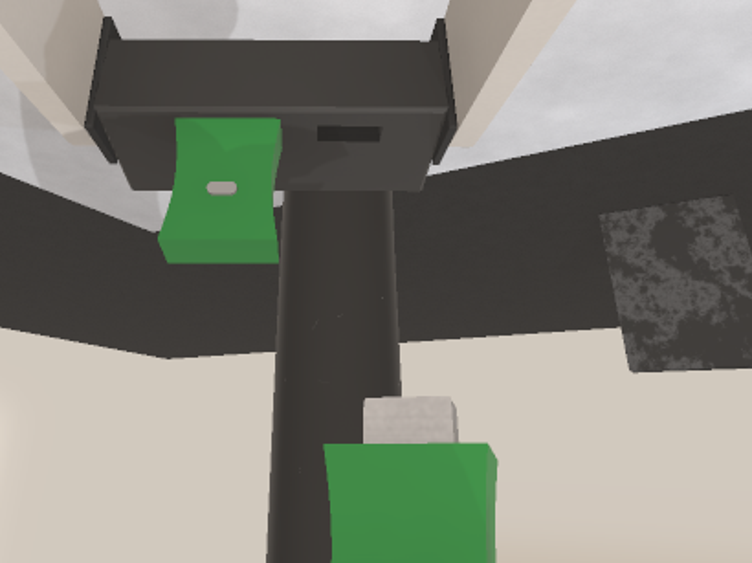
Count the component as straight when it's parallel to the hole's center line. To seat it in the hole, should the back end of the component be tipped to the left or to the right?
right
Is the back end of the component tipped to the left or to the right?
left
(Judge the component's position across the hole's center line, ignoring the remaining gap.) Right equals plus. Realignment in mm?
-6.1 mm
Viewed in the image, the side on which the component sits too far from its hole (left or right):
Right
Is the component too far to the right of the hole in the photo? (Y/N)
Y
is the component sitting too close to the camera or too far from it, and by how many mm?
too close to the camera, 11.8 mm
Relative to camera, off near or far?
Near
